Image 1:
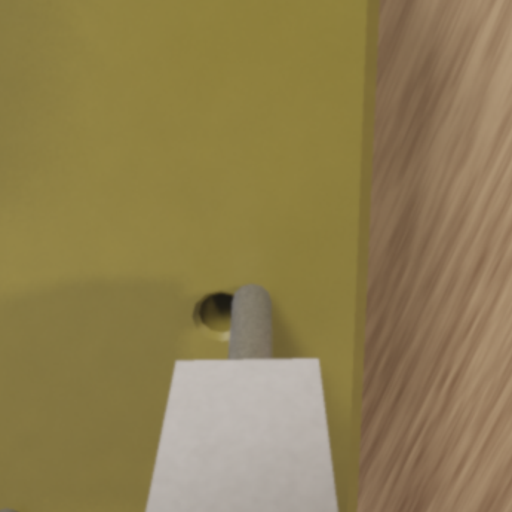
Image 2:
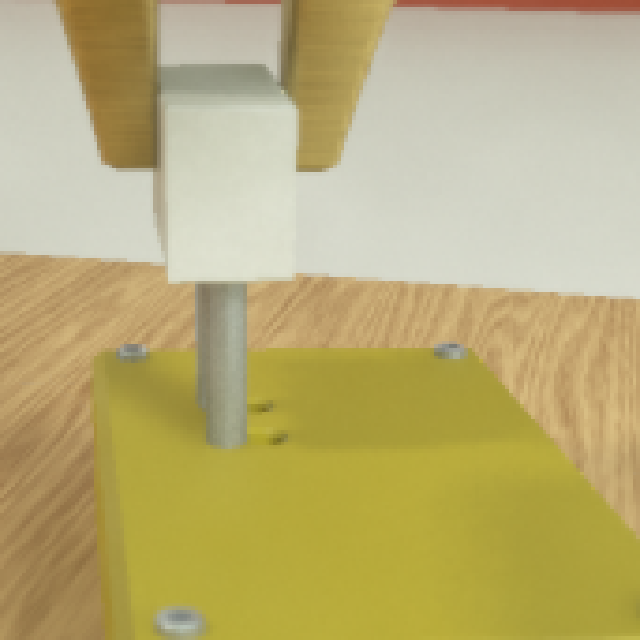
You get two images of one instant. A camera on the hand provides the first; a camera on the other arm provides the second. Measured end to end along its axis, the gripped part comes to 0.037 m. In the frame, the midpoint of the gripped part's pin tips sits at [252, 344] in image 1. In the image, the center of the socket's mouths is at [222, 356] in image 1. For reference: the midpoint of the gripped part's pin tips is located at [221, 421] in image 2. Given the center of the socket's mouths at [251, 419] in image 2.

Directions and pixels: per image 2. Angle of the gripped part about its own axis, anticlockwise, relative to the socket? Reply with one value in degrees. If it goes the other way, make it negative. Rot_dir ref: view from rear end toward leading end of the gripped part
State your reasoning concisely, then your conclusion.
Across its leading end, its midline runs from [202, 422] to [239, 420]
Matched to the socket, that would run from [202, 422] to [239, 420]
So it's rolled about 0°
=> 0
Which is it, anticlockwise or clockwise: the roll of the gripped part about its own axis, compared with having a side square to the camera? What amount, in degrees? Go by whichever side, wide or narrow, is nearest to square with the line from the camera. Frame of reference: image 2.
5° anticlockwise
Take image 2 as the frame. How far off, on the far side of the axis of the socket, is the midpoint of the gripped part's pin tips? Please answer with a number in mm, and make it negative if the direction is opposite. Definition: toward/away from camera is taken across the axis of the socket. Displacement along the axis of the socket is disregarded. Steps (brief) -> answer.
Image 2: leading end at [221, 421], socket at [251, 419]
Image 1: leading end at [252, 344], socket at [222, 356]
Let g be the gap along the axis, d the offset away from image 2's camera, and s the offset to the right in image 2
s ≈ -3.6 mm
In image 2 it looks -0.3 mm out along the axis: 0.95 g + 0.31 d = -0.3
In image 1 it looks -1.8 mm out along the axis: 0.63 g + 0.77 d + 0.01 s = -1.8
Solving: g = 0.6 mm, d = -2.8 mm
=> -2.8
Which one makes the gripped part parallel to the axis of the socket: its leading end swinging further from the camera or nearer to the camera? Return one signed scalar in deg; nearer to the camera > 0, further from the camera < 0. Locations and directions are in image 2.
3
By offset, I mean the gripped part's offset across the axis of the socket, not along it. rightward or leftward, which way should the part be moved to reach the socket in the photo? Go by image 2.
rightward
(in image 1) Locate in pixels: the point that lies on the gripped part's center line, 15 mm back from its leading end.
[250, 433]
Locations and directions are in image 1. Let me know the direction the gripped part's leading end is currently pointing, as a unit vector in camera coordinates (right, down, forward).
[-0.02, -0.24, 0.97]
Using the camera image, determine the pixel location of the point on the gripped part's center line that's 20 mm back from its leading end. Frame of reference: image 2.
[220, 249]
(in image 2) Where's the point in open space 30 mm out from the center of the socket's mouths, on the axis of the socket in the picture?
[257, 155]
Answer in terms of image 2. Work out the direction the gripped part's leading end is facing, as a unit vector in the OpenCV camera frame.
[-0.01, 0.85, 0.53]
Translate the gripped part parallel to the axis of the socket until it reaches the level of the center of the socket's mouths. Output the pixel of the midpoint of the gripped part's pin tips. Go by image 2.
[220, 426]
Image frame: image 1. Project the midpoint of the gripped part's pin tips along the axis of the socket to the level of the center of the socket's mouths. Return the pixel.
[252, 340]
